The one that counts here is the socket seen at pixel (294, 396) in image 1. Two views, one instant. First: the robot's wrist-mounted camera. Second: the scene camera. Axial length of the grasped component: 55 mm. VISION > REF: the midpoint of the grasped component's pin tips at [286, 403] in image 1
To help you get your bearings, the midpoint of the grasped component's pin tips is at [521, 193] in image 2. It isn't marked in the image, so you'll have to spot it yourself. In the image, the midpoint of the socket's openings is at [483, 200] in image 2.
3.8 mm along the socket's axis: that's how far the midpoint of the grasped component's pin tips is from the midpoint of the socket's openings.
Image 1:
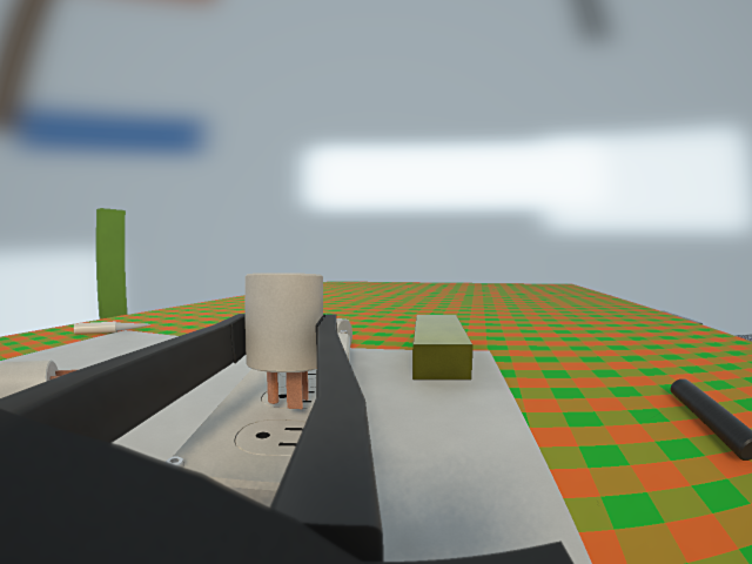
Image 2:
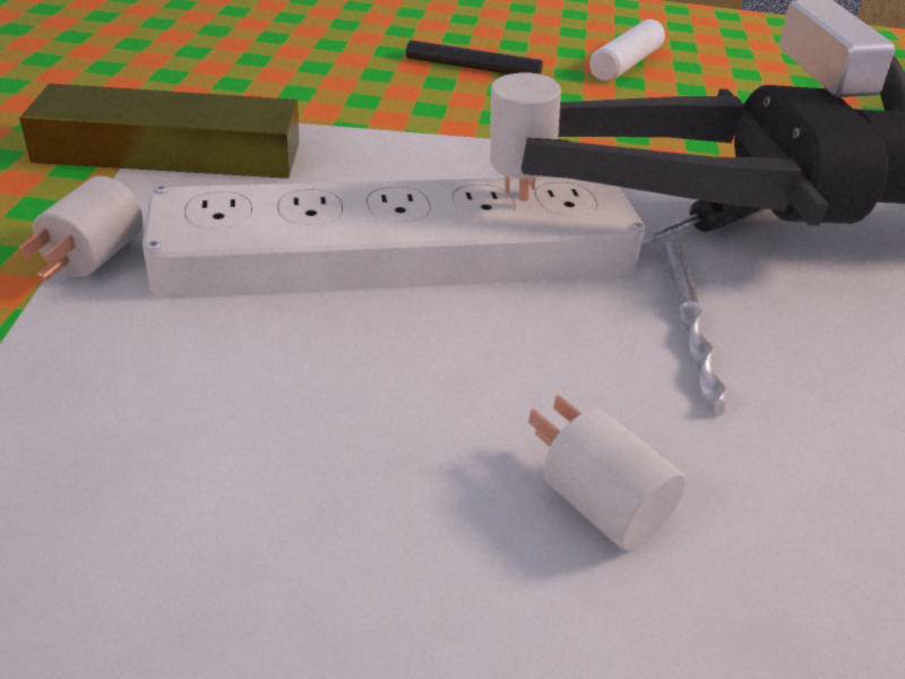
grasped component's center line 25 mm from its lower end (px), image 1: [284, 346]
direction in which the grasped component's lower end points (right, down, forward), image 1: [0.00, 1.00, -0.02]
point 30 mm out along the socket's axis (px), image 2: [490, 144]
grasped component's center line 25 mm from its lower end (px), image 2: [523, 146]
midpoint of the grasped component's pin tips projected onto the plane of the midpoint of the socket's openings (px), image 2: [520, 200]
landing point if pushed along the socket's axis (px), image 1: [287, 411]
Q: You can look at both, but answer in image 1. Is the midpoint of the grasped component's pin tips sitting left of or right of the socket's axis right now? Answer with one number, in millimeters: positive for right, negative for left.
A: -3.9
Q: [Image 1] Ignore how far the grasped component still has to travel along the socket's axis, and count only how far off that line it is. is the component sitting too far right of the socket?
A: no
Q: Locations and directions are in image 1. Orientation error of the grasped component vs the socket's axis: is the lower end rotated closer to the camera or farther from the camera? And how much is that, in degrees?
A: 5° closer
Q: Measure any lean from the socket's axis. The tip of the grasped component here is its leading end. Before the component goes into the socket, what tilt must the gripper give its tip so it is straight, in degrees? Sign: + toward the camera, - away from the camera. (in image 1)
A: -5°
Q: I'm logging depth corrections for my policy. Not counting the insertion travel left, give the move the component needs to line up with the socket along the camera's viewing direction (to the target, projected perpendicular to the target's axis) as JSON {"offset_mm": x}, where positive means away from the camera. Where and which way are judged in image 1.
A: {"offset_mm": 18.0}
